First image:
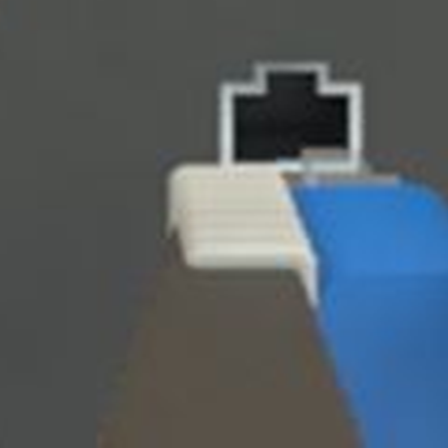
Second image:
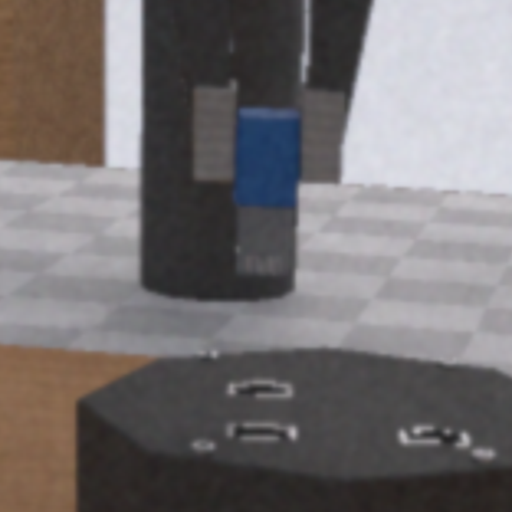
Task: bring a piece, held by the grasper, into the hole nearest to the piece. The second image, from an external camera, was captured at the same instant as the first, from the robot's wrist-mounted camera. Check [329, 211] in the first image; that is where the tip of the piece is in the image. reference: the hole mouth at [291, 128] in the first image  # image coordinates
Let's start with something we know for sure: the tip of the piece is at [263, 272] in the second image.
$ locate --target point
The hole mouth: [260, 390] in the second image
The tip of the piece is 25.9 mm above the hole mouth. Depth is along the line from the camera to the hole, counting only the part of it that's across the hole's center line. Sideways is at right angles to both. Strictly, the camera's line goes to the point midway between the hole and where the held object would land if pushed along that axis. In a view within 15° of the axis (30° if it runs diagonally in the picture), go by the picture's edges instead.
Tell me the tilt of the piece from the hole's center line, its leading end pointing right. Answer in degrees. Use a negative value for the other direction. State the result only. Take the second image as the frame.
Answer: 0

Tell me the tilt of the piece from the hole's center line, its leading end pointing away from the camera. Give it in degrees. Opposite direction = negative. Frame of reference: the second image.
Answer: 0
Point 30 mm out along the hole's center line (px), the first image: [338, 228]
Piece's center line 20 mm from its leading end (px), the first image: [371, 297]
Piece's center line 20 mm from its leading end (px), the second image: [266, 178]
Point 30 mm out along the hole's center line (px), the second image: [264, 253]
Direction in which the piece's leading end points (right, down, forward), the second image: [-0.05, 0.91, 0.41]
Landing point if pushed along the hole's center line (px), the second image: [259, 389]
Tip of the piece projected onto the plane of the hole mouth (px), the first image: [290, 127]
